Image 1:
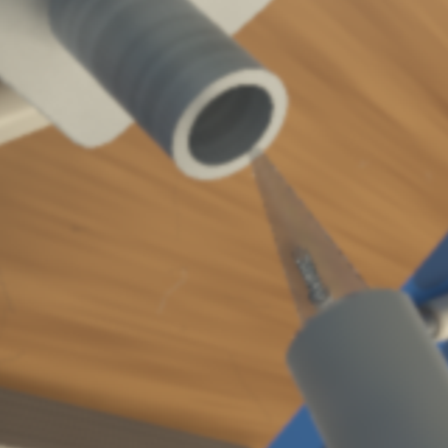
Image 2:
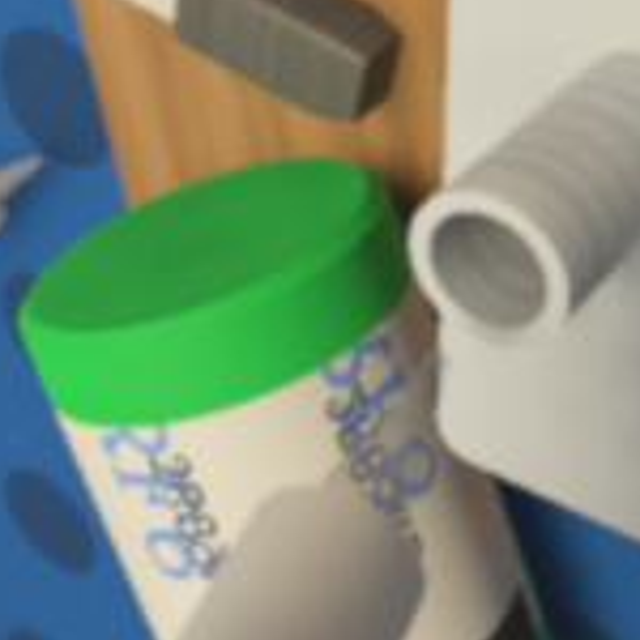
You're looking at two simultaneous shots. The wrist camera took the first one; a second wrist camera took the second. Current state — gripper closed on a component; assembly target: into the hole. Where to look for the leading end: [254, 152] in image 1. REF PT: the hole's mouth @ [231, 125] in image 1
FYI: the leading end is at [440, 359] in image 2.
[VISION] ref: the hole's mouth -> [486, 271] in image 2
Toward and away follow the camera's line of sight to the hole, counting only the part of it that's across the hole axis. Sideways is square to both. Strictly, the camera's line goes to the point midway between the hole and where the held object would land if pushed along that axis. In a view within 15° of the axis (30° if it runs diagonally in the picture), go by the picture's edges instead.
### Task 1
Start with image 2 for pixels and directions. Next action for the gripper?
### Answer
Swing the component's back end 11 deg up in the image and 9 deg away from the camera, pivoting on its leading end. Shift the component 2.5 mm up in the image and 2.8 mm toward the camera. Then slide it straight in.
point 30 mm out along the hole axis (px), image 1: [403, 290]
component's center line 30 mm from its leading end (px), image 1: [378, 386]
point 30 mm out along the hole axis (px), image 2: [264, 482]
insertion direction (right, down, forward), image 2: [0.65, -0.46, 0.61]
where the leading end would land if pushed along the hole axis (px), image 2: [491, 309]
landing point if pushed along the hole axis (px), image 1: [213, 112]
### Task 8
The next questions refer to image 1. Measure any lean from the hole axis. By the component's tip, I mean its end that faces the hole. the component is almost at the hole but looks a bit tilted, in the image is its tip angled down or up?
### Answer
its tip is angled up.
